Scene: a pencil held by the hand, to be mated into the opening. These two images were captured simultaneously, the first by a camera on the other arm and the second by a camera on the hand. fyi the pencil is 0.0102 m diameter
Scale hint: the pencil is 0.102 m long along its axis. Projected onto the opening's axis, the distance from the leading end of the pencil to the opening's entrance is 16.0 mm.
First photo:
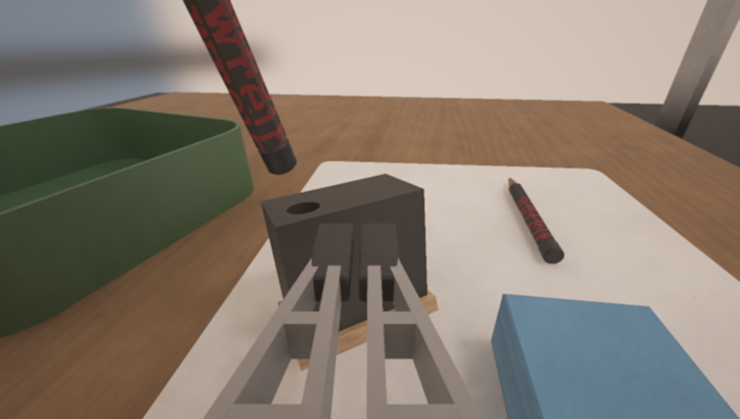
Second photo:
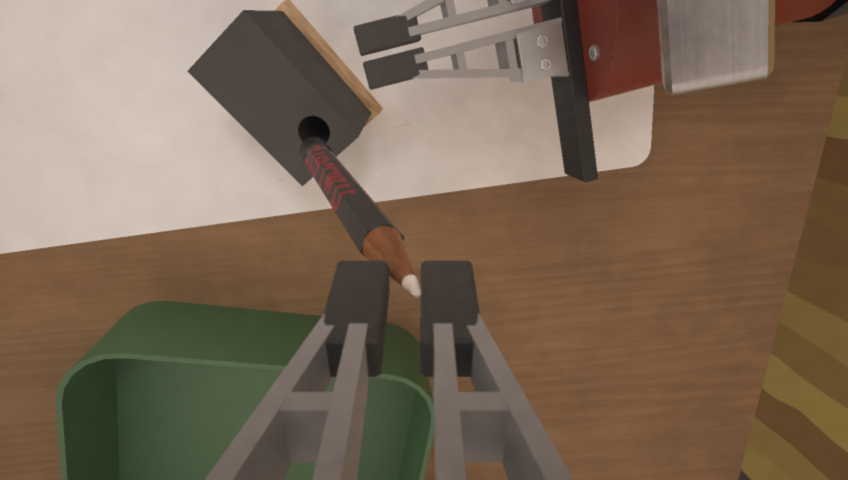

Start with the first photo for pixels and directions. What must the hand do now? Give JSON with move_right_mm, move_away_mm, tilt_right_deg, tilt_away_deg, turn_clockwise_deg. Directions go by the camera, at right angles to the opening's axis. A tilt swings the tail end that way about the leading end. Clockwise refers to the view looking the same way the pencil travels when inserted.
{"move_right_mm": 4.2, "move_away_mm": 1.1, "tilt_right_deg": 11, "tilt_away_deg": 20, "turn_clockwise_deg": 0}
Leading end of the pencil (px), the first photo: (283, 167)
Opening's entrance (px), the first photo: (303, 207)
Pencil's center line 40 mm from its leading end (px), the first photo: (226, 41)
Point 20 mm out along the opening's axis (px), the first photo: (293, 153)
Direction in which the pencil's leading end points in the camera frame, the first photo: [0.18, 0.71, 0.68]
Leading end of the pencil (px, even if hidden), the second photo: (313, 150)
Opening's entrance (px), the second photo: (313, 131)
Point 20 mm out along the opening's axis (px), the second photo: (301, 144)
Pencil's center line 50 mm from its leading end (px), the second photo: (348, 197)
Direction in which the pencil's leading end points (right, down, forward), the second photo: [-0.38, -0.41, 0.83]
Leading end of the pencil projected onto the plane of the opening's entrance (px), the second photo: (322, 139)
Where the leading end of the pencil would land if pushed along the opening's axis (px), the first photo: (292, 210)
